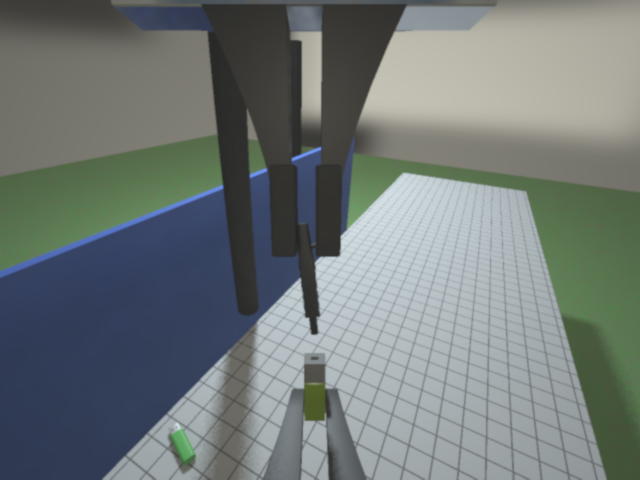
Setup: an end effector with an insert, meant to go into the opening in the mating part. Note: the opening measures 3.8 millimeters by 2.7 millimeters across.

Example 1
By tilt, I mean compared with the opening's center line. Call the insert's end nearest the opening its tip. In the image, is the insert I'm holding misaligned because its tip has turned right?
Yes
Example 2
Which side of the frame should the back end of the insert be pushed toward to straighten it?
Right
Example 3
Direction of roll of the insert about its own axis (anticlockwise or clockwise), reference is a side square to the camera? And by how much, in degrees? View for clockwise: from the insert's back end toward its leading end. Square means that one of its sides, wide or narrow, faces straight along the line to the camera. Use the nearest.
Hard to tell from this view: probably between 16 degrees clockwise and 36 degrees anticlockwise. I'd look again from closer, or from another side.
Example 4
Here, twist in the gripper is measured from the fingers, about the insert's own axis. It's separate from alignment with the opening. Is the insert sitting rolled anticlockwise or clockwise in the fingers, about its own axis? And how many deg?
Hard to tell from this view: probably between 29 degrees clockwise and 23 degrees anticlockwise. A closer look or another angle would help.
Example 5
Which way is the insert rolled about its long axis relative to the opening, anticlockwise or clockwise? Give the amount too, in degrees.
Unclear from this view: probably between 6 degrees clockwise and 46 degrees anticlockwise. A closer look or another angle would help.
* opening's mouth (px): (314, 358)
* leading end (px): (314, 333)
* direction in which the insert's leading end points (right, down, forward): [0.10, 0.97, 0.22]
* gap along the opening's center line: 14 mm
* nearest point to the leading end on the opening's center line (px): (314, 331)
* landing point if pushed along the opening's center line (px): (314, 361)
